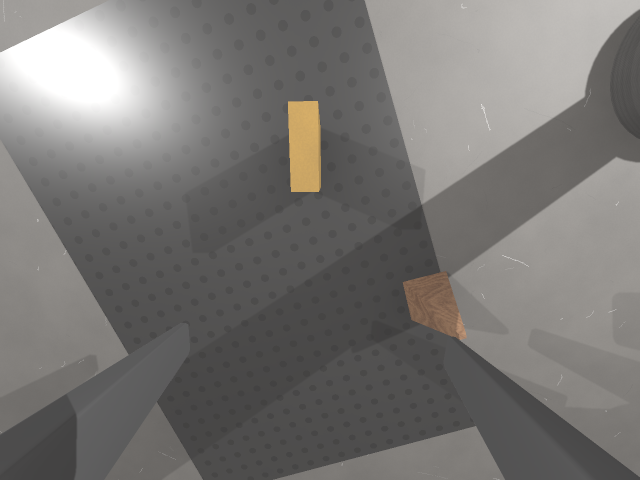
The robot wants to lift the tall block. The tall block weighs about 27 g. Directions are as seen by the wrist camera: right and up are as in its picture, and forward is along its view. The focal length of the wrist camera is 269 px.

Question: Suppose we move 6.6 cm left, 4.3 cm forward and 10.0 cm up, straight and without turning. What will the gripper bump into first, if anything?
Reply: The tall block
